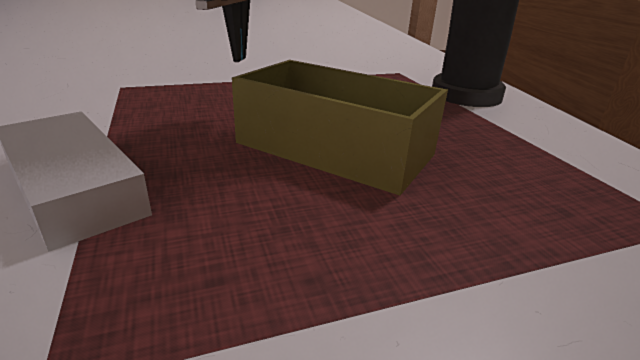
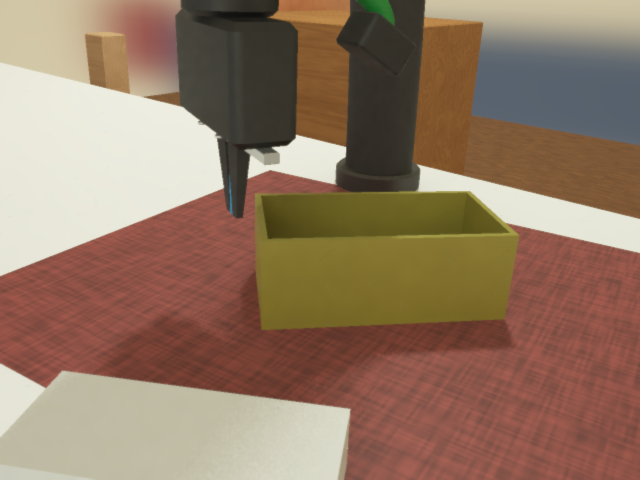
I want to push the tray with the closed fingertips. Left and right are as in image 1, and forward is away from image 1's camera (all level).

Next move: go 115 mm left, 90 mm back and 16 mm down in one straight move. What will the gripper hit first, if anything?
Nothing
